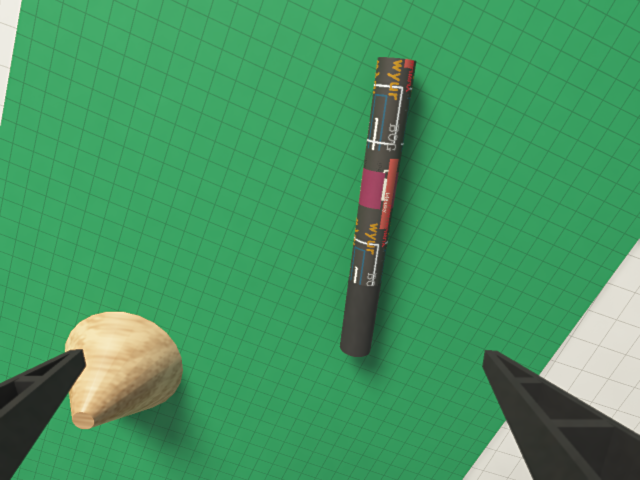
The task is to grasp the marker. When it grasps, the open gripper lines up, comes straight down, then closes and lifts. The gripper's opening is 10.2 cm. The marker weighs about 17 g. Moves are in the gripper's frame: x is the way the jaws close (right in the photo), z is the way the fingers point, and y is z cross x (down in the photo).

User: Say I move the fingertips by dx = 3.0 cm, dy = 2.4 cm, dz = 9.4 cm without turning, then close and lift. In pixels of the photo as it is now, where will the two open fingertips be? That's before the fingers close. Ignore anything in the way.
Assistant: (257, 281) and (469, 282)

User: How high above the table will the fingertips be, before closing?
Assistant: 1.2 cm

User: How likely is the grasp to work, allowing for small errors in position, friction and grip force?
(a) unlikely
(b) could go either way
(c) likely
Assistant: b

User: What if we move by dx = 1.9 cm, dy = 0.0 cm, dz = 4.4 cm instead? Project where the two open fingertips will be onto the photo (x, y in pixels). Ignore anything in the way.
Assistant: (204, 283) and (494, 283)

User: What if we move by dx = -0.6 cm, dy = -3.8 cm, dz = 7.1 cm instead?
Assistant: (148, 161) and (415, 161)

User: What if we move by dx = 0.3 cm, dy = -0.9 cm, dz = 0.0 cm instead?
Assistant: (88, 328) and (498, 329)

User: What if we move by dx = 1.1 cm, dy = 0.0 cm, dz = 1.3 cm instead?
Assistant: (147, 329) and (505, 330)
